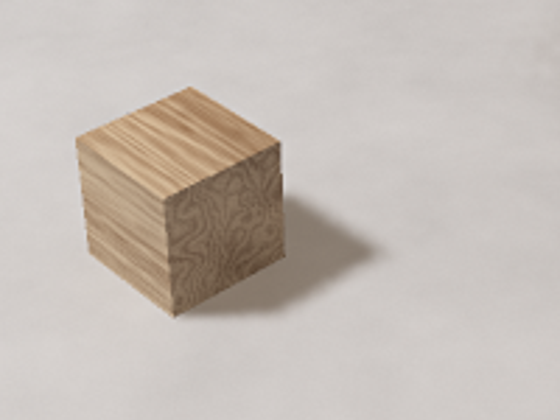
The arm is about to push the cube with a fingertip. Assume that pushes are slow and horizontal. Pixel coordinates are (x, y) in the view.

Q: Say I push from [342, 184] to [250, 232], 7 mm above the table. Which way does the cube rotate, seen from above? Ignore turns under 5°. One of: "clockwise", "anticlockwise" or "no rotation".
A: clockwise
